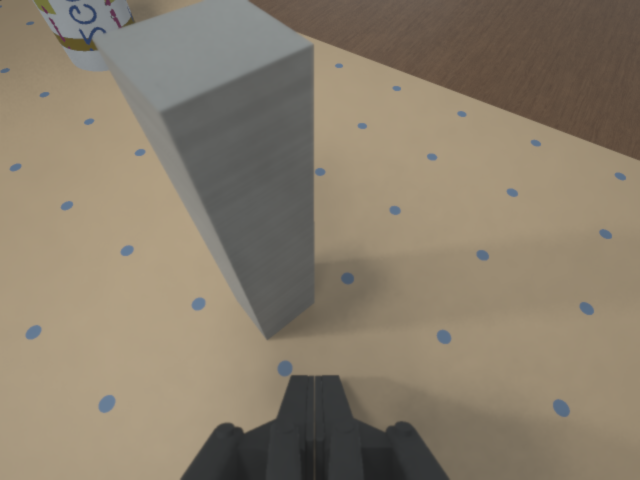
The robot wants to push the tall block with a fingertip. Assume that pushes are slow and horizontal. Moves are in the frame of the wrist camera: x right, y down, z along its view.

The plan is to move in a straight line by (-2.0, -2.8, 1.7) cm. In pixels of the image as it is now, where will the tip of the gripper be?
(269, 313)

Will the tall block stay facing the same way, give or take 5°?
No

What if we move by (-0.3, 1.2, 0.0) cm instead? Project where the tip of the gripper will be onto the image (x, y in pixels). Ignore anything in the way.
(308, 431)

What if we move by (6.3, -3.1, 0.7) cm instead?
(472, 311)

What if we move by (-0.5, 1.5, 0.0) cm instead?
(301, 439)

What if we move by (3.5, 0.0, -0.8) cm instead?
(415, 410)
